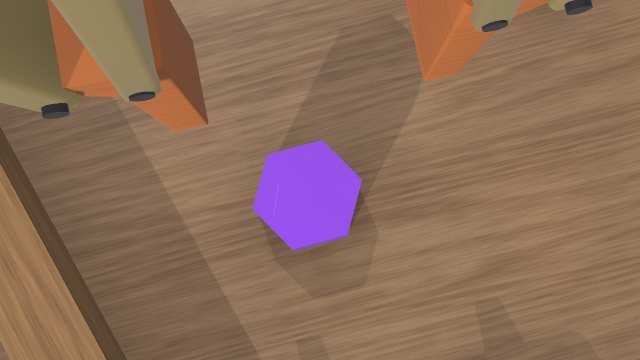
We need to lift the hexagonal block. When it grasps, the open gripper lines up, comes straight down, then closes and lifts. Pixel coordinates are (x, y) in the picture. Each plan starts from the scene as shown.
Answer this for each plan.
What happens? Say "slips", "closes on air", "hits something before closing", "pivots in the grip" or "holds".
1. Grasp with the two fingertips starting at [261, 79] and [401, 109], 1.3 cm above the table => closes on air
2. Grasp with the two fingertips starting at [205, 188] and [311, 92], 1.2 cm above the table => slips
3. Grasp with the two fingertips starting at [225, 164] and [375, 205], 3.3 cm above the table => closes on air
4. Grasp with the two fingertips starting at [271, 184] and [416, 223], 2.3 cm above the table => hits something before closing
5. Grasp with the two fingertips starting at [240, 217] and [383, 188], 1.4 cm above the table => holds
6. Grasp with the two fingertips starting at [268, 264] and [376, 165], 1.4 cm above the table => holds
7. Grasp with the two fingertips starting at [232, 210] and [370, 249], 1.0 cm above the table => holds
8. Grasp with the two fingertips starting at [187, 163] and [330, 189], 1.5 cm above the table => hits something before closing
